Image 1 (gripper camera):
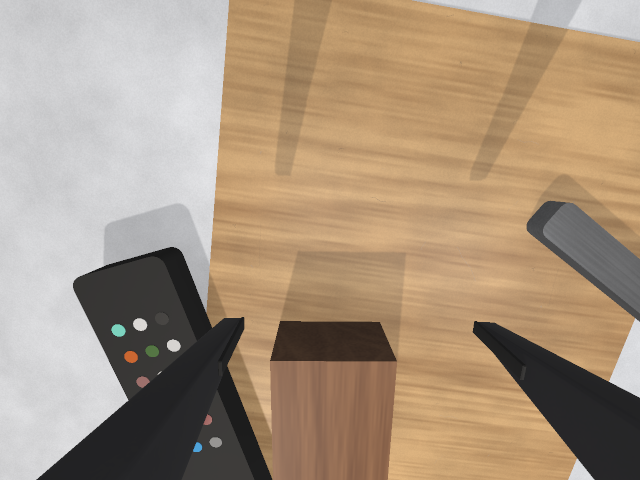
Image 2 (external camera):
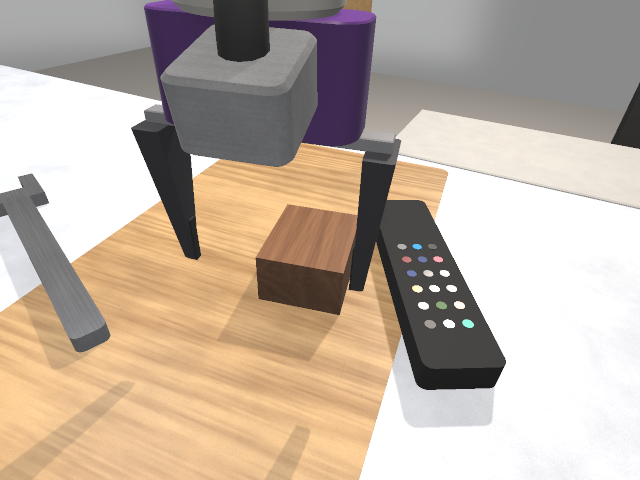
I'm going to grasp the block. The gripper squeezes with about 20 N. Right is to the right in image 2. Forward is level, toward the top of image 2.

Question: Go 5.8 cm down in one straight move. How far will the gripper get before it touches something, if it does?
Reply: About 5.2 cm
